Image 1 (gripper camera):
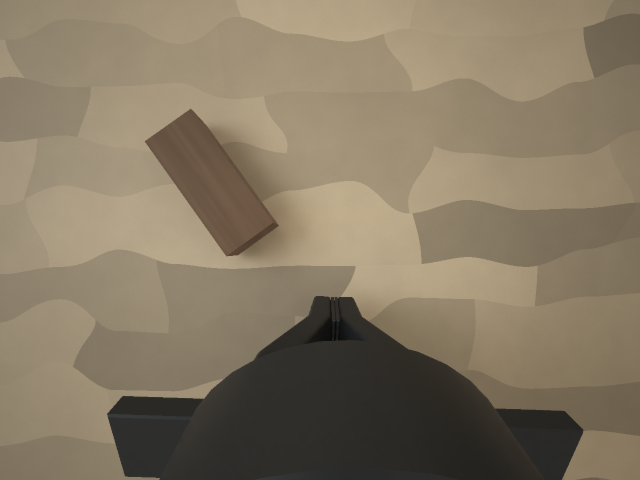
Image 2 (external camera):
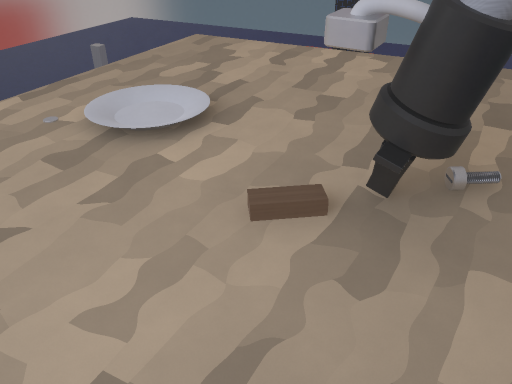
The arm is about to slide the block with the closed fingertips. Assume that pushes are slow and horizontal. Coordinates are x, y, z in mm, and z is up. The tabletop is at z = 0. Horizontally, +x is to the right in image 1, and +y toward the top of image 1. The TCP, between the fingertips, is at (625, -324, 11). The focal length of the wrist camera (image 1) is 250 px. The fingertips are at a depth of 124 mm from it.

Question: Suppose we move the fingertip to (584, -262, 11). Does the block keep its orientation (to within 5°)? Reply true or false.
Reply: false

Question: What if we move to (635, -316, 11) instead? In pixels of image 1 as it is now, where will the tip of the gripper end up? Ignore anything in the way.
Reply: (353, 302)
